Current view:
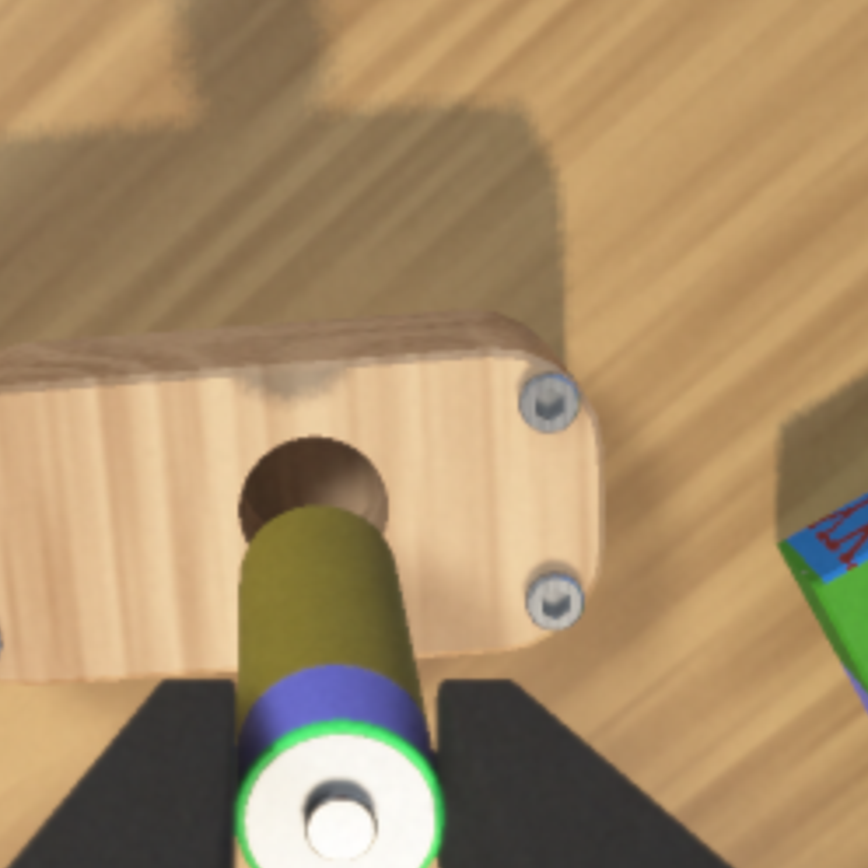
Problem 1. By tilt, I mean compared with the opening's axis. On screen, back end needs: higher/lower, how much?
Higher, 3°
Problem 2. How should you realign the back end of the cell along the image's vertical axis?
Tilt it up
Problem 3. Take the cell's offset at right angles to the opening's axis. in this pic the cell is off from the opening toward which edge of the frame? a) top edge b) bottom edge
b
